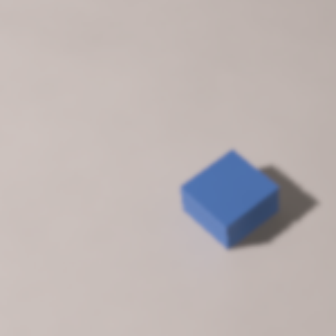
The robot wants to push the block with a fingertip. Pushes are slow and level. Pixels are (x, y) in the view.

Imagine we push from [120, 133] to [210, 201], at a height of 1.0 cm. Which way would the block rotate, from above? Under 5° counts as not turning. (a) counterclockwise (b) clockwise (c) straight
a
